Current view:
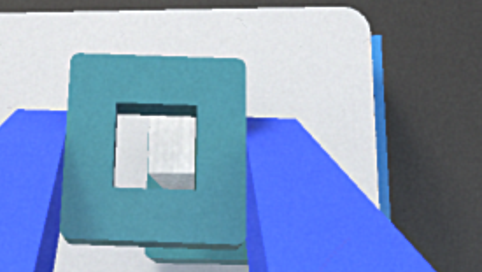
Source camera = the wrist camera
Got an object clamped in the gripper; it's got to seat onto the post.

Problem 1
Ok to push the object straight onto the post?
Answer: No. Tilt the object's rear end 10° to the left, pivoting on its bottom. Shift the object 3.9 mm toward the top of the picture. Then push it straight on.

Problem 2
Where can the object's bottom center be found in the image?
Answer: (155, 155)

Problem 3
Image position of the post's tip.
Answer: (176, 144)

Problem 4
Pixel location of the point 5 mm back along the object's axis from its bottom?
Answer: (155, 148)

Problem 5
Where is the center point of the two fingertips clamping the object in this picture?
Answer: (155, 141)

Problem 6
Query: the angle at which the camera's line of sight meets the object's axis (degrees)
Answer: 9

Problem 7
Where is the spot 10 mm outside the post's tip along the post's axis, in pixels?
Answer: (162, 126)

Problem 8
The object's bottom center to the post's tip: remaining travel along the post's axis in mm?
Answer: Can't tell exactly from nearly end-on: roughly 2 to 18 mm. A look from the side would settle it.

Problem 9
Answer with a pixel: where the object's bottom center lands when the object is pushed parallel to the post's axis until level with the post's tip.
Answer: (174, 177)

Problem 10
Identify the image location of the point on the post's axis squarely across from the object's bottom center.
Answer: (157, 120)
